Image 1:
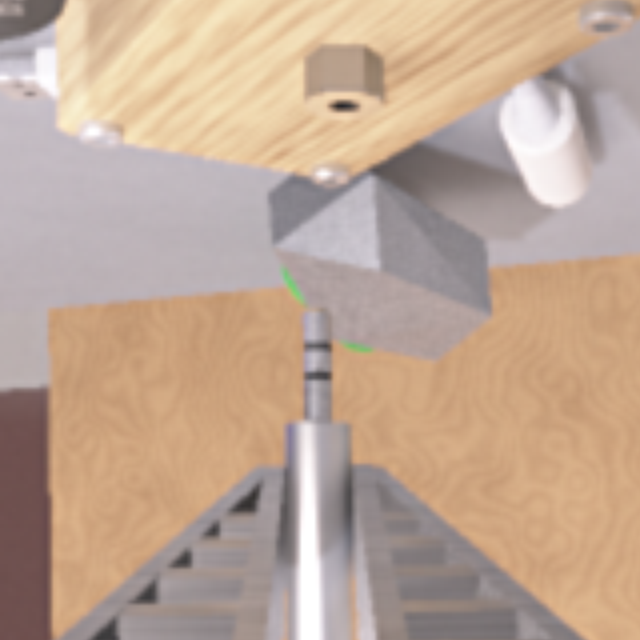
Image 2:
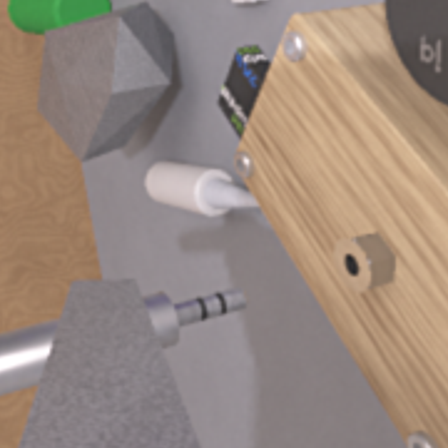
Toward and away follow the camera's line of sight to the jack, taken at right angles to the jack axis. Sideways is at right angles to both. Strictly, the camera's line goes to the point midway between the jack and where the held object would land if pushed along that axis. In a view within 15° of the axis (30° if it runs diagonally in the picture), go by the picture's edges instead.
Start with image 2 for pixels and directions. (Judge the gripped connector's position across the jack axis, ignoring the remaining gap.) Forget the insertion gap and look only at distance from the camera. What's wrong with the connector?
Too close to the camera.

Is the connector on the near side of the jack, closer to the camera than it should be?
Yes

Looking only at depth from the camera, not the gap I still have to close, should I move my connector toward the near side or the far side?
Toward the far side.
